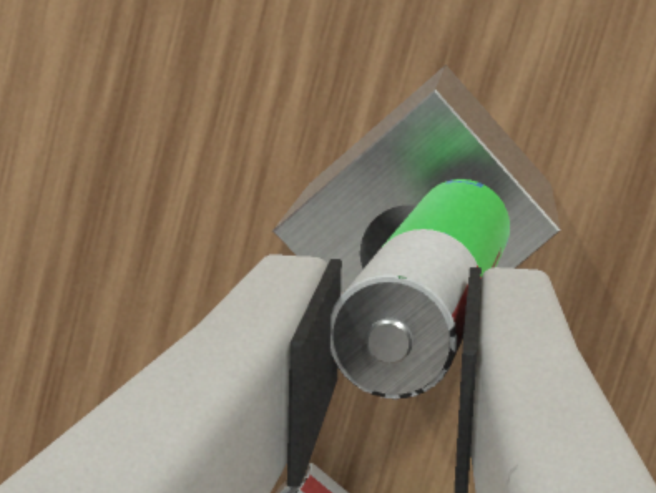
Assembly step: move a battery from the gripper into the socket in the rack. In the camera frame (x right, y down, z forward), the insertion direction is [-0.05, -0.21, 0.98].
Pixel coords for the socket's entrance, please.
[410, 253]

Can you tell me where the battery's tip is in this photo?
[463, 225]

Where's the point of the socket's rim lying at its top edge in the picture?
[409, 204]

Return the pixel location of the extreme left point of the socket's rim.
[359, 254]

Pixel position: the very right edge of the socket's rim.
[460, 253]

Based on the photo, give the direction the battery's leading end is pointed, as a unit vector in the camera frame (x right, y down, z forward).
[0.08, -0.22, 0.97]

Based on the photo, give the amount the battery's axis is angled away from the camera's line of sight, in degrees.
17

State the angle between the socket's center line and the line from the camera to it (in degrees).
16

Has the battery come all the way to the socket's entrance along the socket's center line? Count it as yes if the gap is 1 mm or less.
No

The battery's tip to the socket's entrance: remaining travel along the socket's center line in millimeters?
11.4 mm

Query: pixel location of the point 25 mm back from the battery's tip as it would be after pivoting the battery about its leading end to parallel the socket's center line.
[457, 270]

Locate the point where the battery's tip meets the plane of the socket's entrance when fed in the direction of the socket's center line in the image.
[465, 208]

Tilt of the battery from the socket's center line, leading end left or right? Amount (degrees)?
7 deg right

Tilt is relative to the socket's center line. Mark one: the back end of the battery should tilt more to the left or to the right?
right

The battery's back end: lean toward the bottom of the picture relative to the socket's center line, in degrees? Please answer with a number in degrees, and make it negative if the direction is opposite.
1

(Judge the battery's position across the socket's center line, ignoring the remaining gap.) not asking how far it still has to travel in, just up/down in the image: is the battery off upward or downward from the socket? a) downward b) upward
b

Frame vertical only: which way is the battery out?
Toward the top

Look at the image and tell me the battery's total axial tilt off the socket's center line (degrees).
7
